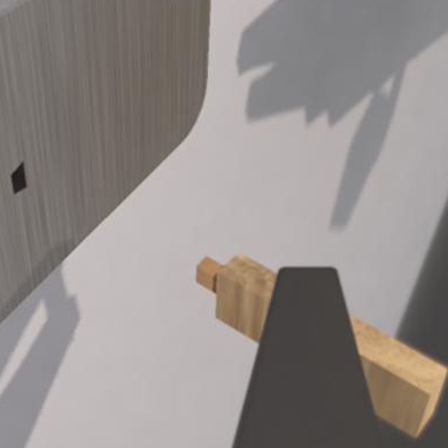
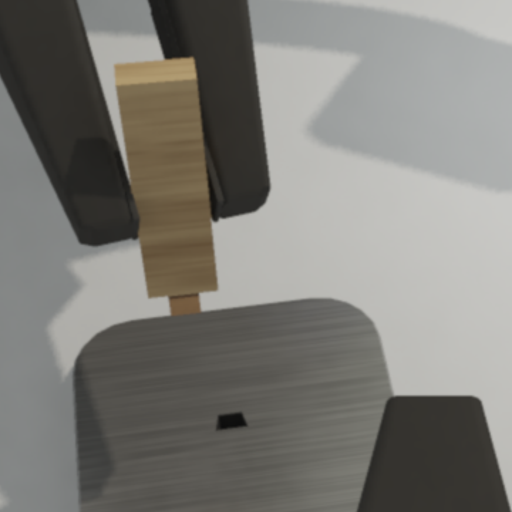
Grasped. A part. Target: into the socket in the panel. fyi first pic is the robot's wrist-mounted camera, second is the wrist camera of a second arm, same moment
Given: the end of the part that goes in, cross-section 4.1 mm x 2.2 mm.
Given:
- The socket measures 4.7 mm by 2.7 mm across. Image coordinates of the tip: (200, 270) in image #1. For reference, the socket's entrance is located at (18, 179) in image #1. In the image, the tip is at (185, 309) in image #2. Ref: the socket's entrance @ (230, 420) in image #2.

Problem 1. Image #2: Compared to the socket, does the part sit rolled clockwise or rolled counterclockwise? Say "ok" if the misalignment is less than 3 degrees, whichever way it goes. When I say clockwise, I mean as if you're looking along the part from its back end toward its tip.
ok
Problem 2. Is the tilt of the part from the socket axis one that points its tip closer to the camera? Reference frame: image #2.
Yes
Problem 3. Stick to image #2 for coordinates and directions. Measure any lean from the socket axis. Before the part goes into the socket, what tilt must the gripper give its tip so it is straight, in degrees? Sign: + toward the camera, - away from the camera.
-9.4°
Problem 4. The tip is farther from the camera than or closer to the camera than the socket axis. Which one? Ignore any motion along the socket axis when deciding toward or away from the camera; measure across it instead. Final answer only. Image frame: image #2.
Closer
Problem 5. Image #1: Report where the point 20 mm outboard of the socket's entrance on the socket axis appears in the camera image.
(137, 229)
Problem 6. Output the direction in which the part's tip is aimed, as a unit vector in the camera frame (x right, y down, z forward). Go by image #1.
[-0.83, -0.43, 0.35]
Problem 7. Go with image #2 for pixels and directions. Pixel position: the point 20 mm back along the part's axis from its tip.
(170, 189)
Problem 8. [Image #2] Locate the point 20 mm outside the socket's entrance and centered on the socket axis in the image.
(221, 341)
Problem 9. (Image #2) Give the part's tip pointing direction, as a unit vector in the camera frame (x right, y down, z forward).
[-0.04, 0.73, 0.68]
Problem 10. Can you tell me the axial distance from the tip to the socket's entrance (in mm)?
29
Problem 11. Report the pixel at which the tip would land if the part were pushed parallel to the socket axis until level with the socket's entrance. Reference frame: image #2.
(204, 431)
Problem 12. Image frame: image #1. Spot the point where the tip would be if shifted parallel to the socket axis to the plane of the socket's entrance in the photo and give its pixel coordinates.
(27, 196)
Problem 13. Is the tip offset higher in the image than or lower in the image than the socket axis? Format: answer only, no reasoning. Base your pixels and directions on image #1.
Lower
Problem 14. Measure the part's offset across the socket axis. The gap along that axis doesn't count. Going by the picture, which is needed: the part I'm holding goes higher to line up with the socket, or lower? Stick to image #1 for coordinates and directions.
higher
